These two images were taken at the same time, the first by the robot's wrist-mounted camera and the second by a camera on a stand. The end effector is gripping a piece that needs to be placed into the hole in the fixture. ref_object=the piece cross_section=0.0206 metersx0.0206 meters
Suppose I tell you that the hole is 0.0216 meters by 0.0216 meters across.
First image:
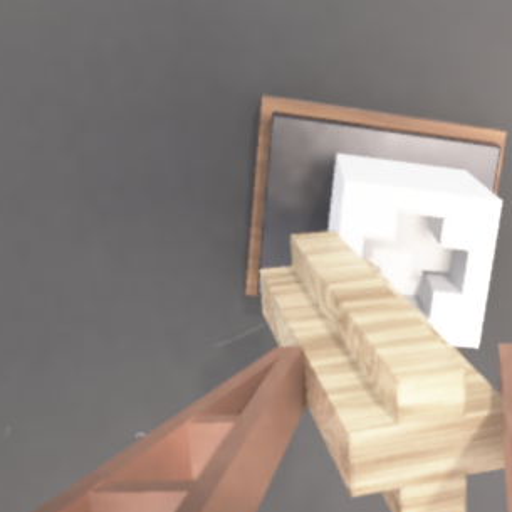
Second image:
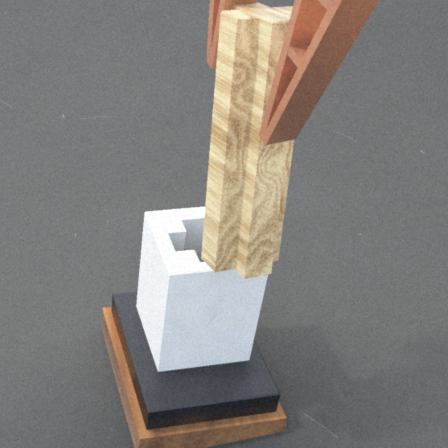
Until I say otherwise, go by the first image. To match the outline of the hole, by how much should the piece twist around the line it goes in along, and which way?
Clockwise, 9.2°.
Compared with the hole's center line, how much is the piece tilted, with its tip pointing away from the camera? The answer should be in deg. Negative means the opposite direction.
-4.5
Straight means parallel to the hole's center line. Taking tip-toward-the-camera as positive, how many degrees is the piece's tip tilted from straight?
4.5 degrees
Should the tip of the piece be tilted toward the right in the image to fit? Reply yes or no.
yes
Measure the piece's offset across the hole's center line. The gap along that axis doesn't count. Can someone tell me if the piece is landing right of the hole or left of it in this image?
It's landing left of it.
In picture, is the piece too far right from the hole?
No
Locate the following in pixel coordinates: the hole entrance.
(414, 268)
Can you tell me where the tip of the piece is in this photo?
(315, 284)
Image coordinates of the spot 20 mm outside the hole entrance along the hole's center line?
(428, 296)
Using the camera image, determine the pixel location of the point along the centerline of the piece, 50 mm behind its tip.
(387, 386)
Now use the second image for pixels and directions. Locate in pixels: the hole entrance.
(205, 236)
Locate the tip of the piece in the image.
(239, 260)
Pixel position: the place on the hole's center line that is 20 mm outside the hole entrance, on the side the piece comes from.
(213, 183)
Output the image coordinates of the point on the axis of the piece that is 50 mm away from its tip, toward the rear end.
(257, 92)
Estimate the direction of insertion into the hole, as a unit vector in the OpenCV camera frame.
[-0.05, 0.78, 0.62]
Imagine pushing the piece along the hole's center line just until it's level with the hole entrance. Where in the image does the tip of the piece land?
(236, 276)
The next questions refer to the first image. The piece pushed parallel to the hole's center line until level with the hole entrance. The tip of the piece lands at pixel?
(315, 276)
